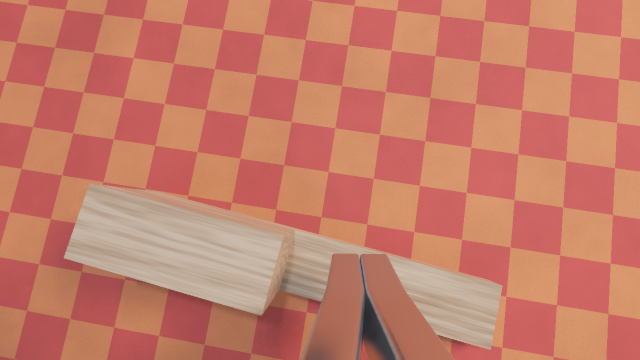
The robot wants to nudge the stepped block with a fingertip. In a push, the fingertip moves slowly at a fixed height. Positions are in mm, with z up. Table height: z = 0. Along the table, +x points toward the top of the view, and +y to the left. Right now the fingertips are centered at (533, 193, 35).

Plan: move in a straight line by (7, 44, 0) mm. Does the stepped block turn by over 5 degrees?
No.

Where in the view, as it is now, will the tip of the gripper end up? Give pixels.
(238, 260)

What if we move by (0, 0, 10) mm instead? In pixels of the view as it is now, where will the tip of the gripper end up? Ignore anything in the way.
(361, 287)

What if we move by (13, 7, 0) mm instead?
(339, 244)

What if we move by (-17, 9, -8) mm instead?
(333, 321)

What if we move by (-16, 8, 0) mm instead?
(338, 326)

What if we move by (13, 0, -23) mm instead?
(353, 239)
